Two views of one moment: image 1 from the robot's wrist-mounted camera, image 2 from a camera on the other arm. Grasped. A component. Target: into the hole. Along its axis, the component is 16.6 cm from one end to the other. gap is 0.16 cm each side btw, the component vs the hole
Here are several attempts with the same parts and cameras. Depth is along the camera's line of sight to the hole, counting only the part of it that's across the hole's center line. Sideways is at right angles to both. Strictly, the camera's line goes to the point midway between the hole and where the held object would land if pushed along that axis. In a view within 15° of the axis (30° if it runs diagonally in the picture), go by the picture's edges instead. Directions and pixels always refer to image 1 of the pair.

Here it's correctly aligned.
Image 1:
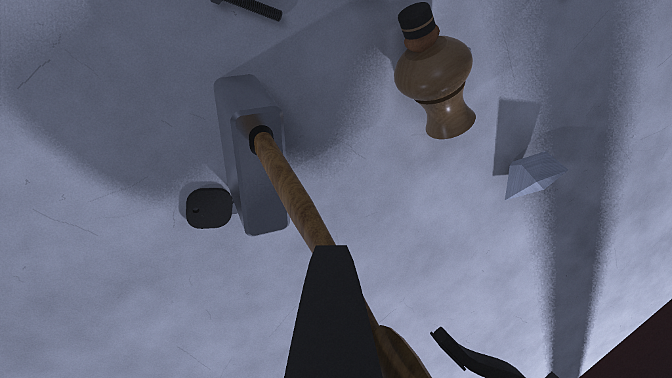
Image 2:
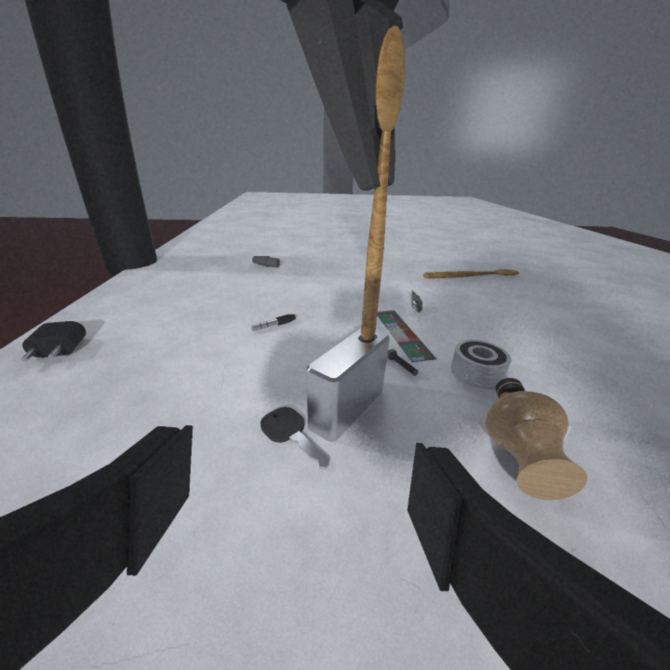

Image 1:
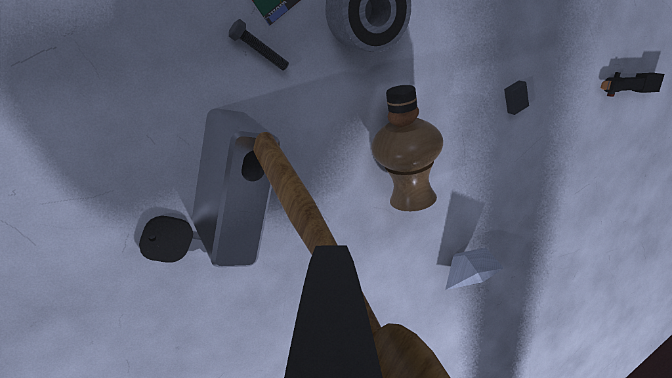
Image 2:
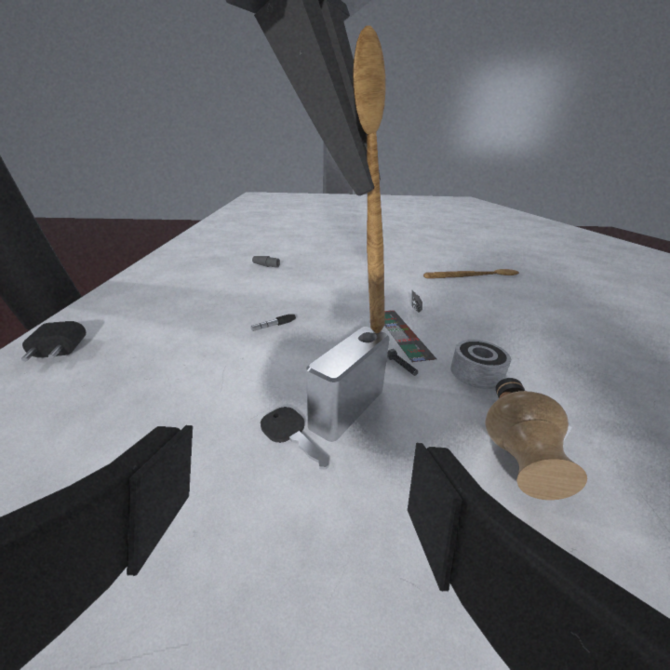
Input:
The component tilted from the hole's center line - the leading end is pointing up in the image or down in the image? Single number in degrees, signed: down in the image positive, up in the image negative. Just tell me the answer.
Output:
-8
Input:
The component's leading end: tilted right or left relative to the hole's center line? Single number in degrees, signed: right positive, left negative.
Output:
+5
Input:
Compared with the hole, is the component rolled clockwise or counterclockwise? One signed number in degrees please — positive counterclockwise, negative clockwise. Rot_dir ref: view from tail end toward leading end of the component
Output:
-1
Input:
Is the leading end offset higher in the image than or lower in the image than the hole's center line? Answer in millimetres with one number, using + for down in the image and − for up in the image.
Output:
-12.2
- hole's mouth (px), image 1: [254, 166]

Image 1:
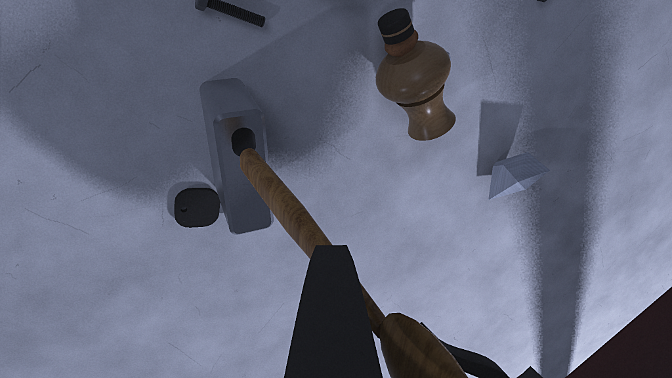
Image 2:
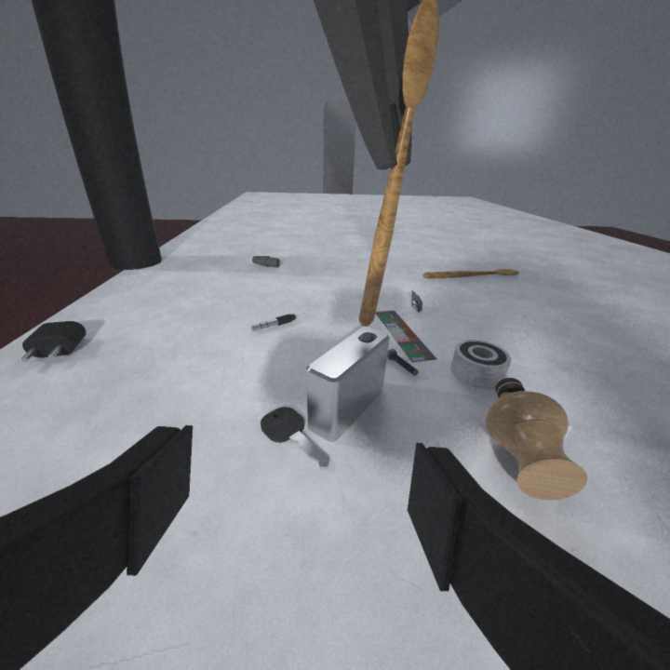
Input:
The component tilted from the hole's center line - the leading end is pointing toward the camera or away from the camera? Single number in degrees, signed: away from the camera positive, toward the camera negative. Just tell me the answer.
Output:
+3
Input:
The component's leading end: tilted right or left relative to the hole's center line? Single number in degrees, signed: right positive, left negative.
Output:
-6
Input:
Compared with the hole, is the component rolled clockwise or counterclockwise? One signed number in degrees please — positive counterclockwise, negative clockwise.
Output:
-5
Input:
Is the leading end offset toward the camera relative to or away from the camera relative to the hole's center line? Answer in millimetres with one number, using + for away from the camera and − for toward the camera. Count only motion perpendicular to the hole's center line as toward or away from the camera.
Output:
+2.3
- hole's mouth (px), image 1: [243, 142]

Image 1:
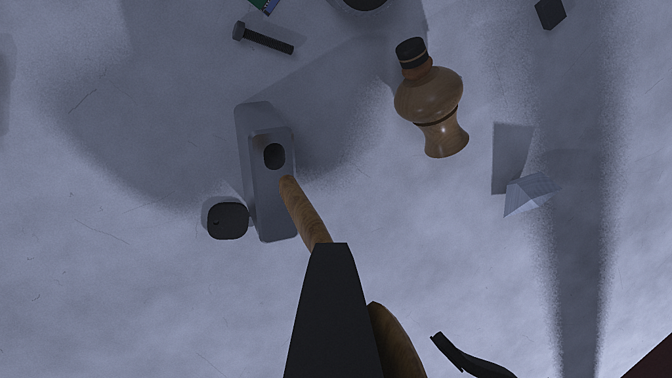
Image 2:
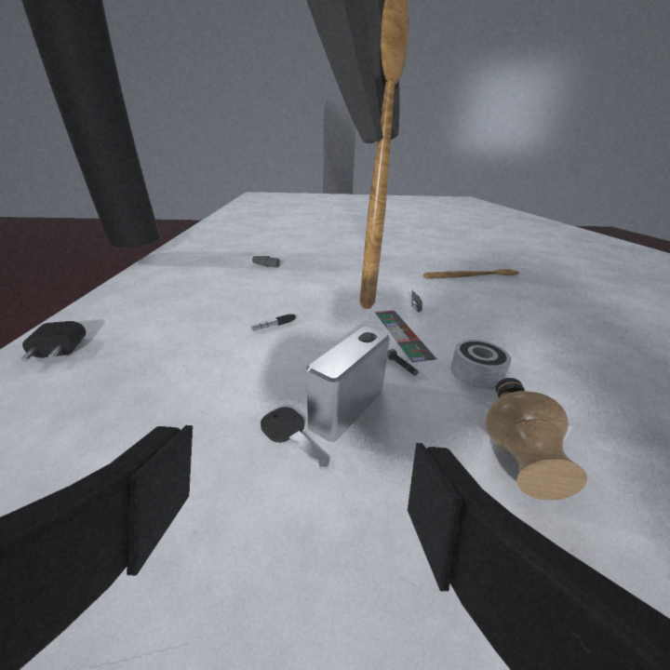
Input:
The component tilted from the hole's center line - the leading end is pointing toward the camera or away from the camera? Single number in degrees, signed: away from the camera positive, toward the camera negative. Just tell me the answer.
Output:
+10
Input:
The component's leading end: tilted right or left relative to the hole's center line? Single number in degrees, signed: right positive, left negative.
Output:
0
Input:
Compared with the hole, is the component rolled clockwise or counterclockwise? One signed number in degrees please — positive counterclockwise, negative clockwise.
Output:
-1
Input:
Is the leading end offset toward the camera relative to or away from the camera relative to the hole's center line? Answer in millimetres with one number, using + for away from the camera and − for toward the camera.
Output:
+4.5
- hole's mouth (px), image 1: [274, 156]

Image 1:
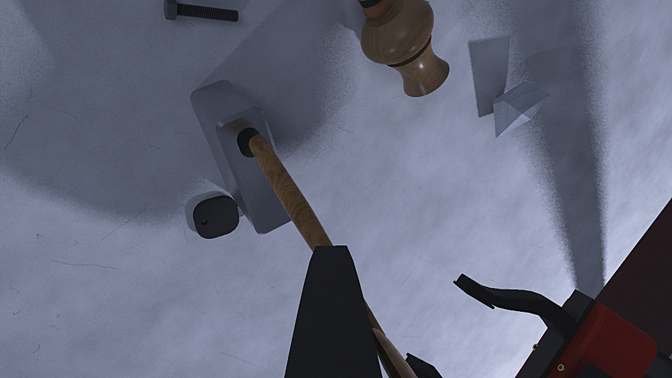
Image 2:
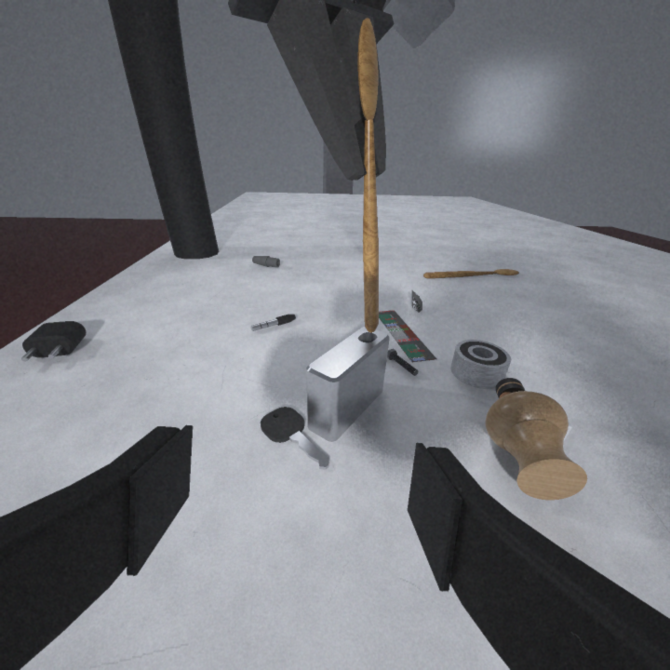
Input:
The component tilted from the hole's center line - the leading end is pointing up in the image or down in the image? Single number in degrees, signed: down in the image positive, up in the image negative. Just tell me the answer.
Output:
-1
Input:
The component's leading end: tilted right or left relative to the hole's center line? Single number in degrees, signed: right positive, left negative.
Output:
+6
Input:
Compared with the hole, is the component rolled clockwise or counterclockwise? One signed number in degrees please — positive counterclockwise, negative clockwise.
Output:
+13
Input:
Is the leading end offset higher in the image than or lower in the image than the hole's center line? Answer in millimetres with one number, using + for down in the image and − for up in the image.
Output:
-1.7
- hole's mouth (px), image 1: [250, 142]
